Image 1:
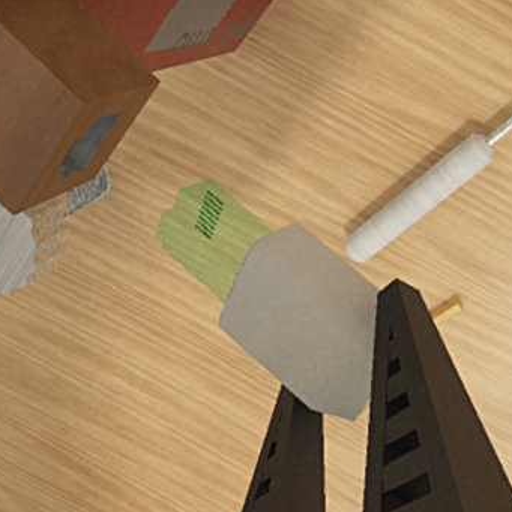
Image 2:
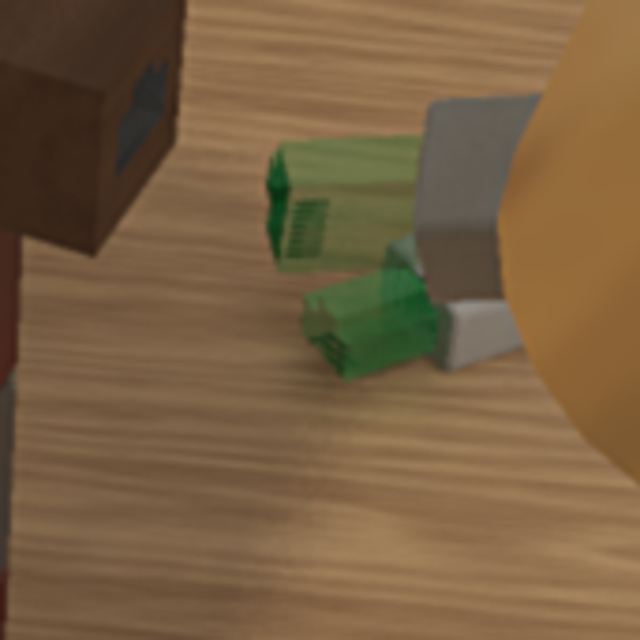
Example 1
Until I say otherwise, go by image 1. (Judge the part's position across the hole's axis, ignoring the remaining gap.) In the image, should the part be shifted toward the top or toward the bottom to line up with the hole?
Toward the bottom
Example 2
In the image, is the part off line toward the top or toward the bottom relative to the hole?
Toward the top
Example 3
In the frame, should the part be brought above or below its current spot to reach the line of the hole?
Below
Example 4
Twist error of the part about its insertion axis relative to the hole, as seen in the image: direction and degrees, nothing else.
counterclockwise 11.5°
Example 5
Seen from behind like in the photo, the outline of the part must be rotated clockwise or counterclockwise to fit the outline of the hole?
clockwise
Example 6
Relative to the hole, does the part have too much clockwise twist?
No.
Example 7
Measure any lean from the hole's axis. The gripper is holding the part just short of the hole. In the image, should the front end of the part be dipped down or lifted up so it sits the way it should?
up
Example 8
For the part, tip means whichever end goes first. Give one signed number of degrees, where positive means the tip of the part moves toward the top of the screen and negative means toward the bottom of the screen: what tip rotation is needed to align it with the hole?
2.7
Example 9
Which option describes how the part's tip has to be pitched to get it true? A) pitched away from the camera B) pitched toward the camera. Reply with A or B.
B
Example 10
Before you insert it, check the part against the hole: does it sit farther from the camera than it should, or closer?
Farther
